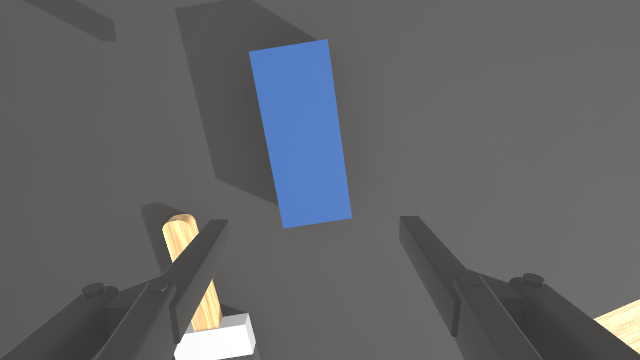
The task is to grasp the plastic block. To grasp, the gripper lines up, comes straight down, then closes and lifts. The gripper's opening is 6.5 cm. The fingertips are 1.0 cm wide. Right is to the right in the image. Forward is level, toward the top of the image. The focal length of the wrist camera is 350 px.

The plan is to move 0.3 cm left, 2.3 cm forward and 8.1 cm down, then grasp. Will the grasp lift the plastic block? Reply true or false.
true

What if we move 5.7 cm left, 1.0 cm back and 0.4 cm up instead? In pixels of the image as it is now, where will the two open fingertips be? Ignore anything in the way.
(74, 261) and (249, 258)

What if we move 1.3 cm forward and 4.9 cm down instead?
(249, 167) and (377, 165)

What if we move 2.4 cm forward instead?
(225, 172) and (403, 169)

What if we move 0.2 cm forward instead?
(229, 227) and (399, 223)

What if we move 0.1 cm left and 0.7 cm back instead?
(226, 247) and (394, 244)

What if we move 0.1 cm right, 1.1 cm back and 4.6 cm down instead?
(253, 215) and (378, 212)

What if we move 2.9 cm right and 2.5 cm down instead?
(307, 208) and (450, 205)
